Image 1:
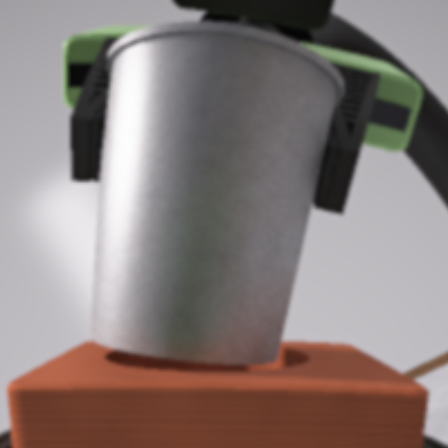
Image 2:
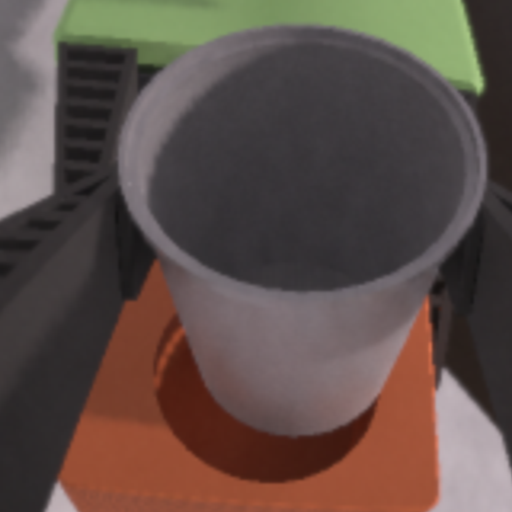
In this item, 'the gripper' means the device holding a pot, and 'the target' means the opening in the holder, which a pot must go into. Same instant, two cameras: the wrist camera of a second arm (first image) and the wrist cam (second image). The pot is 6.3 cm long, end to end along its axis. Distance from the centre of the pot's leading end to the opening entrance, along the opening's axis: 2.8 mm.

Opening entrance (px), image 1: (207, 353)
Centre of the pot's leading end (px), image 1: (184, 344)
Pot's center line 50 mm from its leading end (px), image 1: (216, 126)
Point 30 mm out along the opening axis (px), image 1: (208, 225)
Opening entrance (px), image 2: (268, 372)
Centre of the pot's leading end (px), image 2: (294, 342)
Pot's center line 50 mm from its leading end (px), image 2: (300, 197)
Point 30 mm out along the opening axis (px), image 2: (288, 304)
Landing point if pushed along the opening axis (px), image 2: (292, 348)
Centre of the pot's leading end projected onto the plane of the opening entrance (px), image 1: (184, 356)
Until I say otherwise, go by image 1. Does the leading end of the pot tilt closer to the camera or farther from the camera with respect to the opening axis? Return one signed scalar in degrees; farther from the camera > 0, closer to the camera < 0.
0
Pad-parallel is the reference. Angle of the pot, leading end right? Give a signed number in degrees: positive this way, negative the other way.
0
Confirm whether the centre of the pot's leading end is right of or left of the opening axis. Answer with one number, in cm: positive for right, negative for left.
-0.53
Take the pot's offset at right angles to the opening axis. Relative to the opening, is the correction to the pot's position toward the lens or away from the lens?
Away from the lens
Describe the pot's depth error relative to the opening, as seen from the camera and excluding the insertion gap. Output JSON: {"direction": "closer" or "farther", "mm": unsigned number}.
{"direction": "closer", "mm": 5.9}
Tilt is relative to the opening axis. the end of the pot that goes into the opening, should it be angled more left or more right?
right
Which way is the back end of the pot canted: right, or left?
It's canted right.
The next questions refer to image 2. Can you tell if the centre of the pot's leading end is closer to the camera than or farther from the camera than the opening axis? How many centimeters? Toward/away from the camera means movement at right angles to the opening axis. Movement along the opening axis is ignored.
Farther, 0.71 cm
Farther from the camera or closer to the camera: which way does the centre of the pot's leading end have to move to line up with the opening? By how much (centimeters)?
Closer, 0.71 cm
